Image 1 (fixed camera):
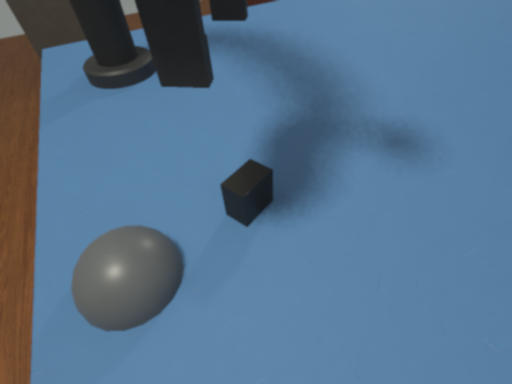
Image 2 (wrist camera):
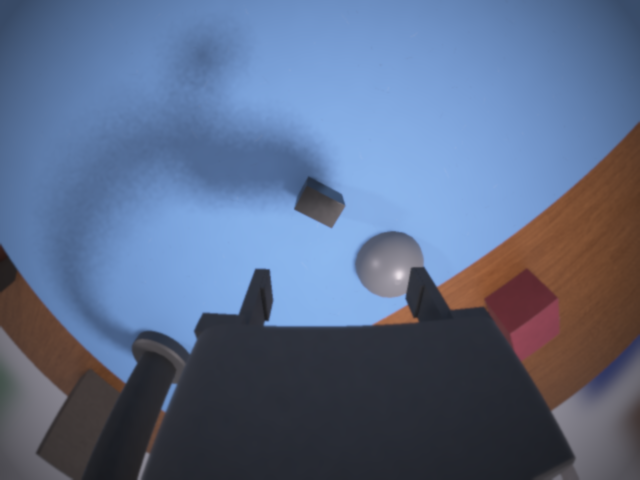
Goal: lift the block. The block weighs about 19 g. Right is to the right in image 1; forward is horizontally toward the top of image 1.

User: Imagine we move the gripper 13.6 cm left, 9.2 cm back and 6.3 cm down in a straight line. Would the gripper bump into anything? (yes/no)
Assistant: no
